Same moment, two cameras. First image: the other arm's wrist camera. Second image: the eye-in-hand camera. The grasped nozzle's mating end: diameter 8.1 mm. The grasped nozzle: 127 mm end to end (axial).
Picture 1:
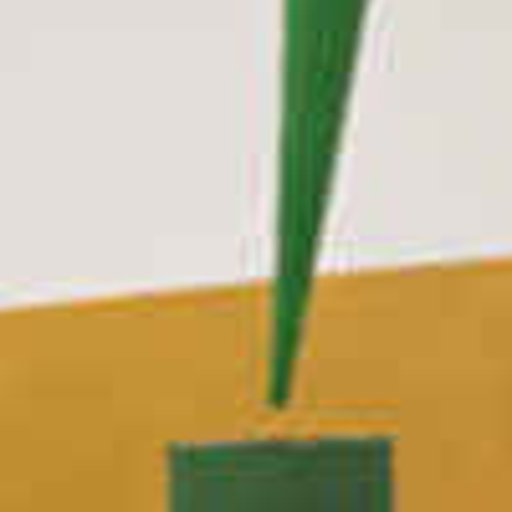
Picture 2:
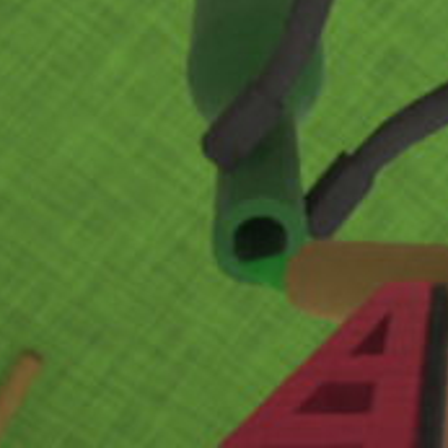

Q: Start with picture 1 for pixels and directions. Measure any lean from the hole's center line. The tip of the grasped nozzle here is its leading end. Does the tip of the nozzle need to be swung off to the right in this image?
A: Yes.

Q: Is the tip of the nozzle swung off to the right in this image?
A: No.

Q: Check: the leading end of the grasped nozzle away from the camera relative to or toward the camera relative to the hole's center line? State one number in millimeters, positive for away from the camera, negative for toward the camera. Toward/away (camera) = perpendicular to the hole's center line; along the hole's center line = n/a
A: 4

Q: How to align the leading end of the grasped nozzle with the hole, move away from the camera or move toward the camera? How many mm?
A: Toward, 4 mm

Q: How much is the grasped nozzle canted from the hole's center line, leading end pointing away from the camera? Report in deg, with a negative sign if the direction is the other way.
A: 30

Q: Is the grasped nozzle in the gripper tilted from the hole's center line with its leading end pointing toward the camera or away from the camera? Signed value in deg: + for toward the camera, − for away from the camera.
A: -30
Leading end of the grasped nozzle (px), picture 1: (277, 404)
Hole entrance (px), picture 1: (279, 440)
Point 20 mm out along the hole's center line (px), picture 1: (267, 170)
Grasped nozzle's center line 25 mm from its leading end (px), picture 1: (316, 87)
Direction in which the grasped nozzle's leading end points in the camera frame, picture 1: [-0.07, 0.88, 0.47]
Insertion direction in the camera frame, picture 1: [0.04, 1.00, -0.05]
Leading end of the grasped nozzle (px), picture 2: (243, 267)
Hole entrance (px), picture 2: (259, 241)
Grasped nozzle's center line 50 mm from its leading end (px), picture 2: (323, 278)
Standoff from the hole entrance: 3 mm
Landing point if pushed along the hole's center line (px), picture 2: (243, 259)
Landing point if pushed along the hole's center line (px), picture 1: (278, 438)

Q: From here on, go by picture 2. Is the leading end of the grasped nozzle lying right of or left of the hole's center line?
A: Left

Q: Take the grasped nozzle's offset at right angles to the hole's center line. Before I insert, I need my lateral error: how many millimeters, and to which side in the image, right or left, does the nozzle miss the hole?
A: 3 mm, left
